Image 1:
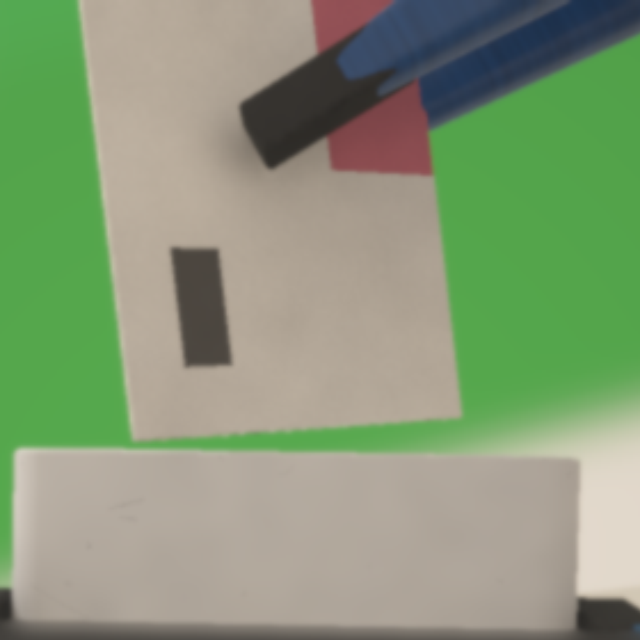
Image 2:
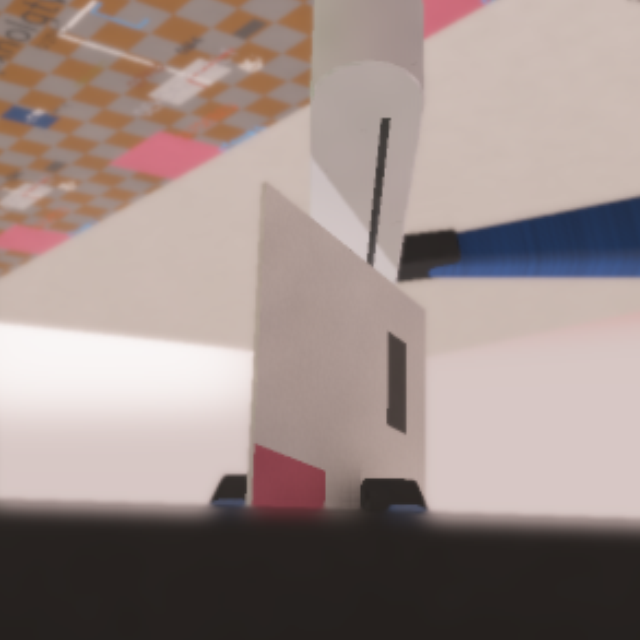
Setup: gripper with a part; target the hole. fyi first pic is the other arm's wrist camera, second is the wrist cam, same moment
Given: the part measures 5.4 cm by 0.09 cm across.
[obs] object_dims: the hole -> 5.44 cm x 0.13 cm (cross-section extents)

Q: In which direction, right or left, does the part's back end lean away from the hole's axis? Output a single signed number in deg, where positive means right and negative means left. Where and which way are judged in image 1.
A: -8
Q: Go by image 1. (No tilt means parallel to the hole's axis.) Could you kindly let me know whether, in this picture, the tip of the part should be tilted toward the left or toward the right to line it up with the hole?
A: The tip should be tilted toward the left.
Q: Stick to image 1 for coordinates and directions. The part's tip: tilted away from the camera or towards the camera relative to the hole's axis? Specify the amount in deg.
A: 0 deg
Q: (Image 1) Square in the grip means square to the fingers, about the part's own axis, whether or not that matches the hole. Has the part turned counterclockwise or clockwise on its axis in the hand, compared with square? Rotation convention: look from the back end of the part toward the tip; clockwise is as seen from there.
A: Counterclockwise
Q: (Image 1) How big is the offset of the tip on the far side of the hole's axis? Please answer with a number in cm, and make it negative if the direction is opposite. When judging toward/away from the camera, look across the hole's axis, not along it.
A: 0.30
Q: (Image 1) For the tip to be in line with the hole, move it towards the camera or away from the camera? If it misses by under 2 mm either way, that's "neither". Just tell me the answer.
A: Towards
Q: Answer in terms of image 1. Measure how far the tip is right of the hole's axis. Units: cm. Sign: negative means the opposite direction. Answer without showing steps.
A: -0.06
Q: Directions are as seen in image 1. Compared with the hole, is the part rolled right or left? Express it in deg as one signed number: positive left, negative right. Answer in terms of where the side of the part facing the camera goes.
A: -30
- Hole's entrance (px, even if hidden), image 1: (313, 454)
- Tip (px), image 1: (310, 428)
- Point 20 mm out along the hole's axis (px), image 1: (316, 313)
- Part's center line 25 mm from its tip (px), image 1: (289, 256)
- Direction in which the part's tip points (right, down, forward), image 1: [0.12, 0.99, 0.02]
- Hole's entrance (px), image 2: (373, 231)
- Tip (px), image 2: (354, 254)
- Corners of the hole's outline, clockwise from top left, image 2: (380, 123), (390, 123), (368, 311), (361, 310)
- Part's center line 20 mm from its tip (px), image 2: (352, 371)
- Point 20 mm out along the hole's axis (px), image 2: (372, 340)
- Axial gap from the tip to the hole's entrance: 0.40 cm
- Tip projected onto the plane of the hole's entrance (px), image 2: (355, 233)
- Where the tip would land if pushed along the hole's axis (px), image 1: (309, 456)
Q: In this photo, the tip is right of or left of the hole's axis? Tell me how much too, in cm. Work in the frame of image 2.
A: 0.30 cm left
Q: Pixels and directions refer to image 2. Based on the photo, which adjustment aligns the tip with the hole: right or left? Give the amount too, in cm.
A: 0.30 cm right
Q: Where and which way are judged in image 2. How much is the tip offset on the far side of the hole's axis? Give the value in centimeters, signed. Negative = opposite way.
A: 0.05
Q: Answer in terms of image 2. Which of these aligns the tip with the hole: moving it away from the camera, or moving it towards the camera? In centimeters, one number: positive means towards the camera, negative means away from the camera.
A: 0.05
